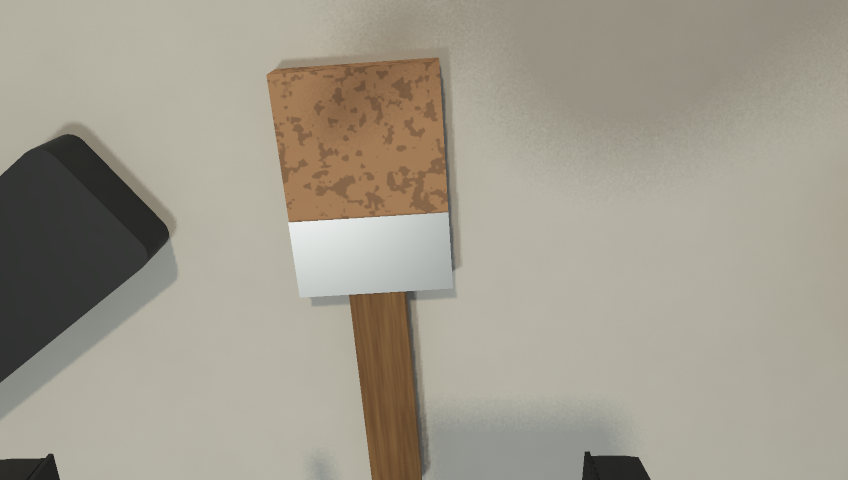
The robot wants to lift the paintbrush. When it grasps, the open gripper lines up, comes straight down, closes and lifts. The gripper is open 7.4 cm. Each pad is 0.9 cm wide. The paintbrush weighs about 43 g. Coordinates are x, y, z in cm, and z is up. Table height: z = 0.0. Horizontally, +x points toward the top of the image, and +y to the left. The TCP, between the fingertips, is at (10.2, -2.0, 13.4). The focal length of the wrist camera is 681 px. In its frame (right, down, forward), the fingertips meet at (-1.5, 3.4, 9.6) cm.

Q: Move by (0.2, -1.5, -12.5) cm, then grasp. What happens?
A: A finger hits the paintbrush on the way in.

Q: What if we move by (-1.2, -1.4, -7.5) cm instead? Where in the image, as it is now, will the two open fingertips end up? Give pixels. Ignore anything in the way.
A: (275, 307) and (570, 305)

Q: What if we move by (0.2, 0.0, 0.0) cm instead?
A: (56, 464) and (583, 462)

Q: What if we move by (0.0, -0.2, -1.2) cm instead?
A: (113, 422) and (580, 420)

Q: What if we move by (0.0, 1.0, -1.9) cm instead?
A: (61, 397) and (500, 395)
